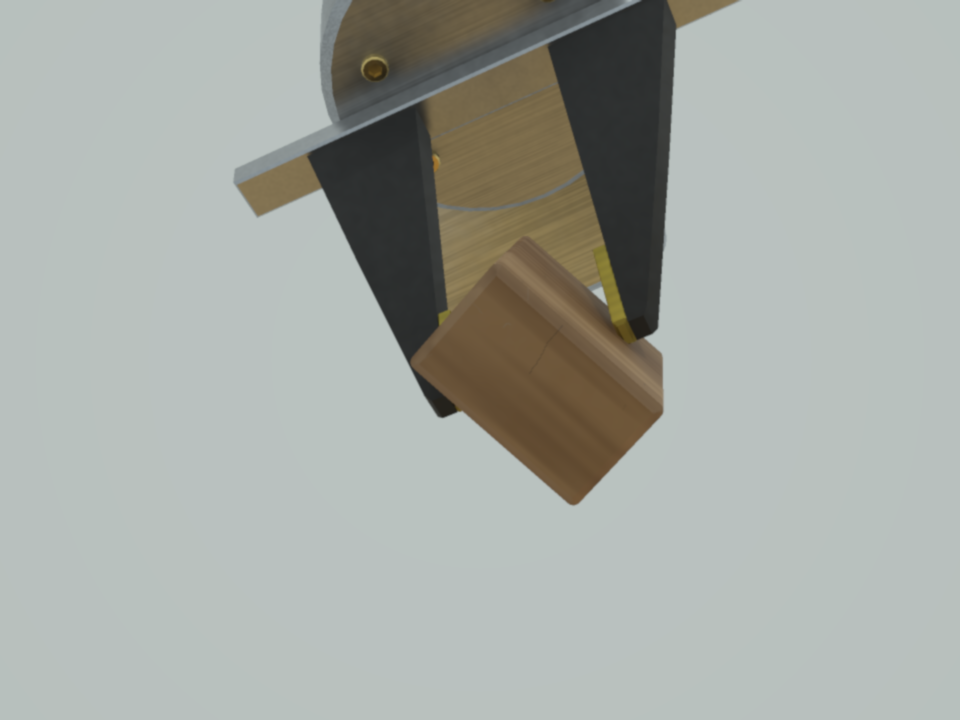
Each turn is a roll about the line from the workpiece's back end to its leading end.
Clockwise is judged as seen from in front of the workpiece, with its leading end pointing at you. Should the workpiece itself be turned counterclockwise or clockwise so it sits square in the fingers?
clockwise
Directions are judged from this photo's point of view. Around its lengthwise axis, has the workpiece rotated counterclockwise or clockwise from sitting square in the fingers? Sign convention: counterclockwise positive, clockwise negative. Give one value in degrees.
26
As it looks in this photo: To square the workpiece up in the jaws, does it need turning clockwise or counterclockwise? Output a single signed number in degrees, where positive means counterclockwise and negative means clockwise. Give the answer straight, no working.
-26
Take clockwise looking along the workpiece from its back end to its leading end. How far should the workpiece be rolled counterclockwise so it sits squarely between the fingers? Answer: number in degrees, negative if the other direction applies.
26
